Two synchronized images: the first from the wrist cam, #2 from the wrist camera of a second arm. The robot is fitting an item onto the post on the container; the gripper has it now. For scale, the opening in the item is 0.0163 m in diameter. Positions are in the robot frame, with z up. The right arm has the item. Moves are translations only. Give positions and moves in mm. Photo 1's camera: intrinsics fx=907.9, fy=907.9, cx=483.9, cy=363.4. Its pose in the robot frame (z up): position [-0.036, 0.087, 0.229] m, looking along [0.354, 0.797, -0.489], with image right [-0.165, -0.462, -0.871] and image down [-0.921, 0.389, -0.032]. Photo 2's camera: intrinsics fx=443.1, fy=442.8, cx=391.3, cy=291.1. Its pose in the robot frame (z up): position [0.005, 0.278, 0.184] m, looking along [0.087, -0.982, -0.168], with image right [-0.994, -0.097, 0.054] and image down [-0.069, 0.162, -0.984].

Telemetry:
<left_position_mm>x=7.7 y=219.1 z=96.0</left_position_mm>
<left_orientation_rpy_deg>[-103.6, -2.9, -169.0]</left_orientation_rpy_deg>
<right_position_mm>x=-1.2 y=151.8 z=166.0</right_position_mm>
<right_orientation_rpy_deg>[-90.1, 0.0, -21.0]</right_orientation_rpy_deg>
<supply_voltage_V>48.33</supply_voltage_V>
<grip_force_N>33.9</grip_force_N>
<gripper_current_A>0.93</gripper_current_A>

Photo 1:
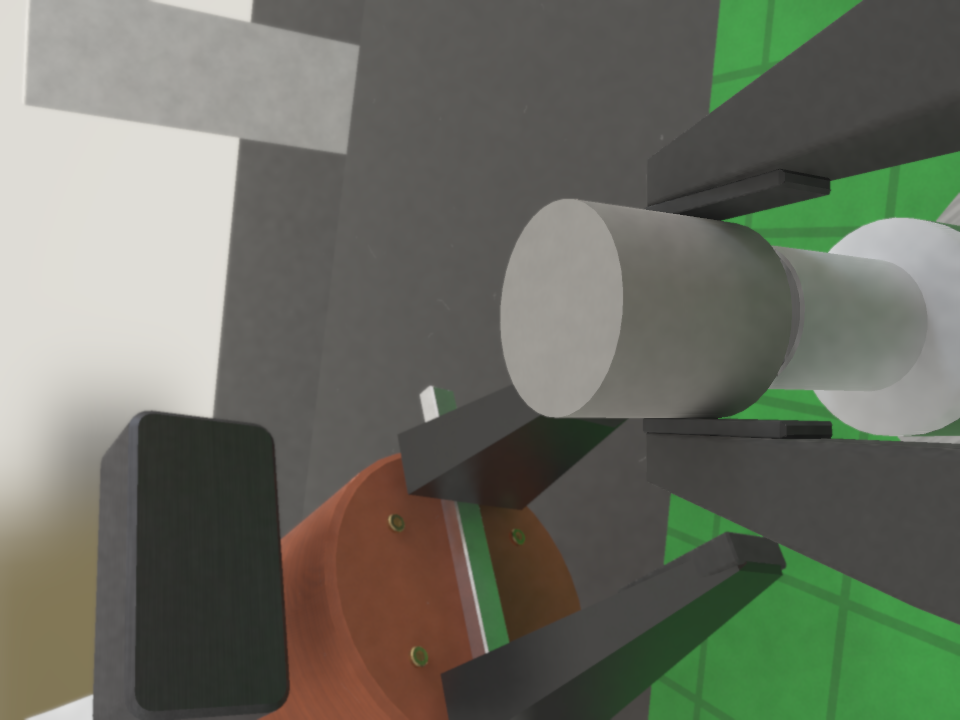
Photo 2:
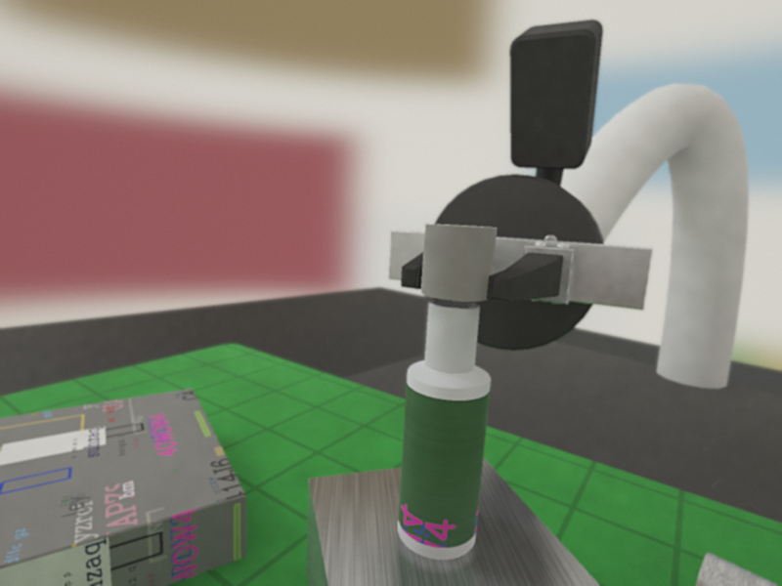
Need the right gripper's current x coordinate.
-1.2 mm

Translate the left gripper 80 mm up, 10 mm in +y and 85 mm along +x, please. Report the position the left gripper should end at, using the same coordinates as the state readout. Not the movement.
x=92.7 y=229.1 z=176.0

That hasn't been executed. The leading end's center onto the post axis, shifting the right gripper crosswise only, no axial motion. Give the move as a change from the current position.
x=0.1 y=-1.3 z=0.0
